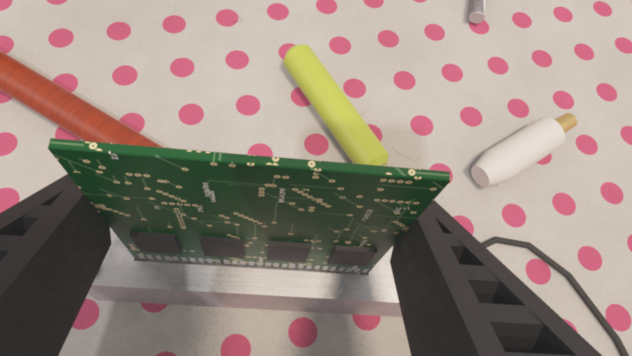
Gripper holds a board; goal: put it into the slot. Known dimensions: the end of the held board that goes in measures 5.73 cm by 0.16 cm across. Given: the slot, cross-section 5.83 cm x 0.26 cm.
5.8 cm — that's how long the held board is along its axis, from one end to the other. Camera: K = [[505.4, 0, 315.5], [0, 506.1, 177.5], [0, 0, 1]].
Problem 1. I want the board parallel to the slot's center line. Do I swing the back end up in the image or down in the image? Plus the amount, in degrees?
Up, 0.3°
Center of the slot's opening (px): (254, 263)
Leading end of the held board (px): (254, 262)
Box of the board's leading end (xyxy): [138, 251, 365, 272]
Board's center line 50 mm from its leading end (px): (256, 181)
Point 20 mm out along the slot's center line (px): (254, 239)
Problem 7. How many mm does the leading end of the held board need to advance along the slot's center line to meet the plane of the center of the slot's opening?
Unclear from nearly end-on: about 0 to 14 mm. A side view would settle it.
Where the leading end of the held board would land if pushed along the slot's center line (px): (254, 264)
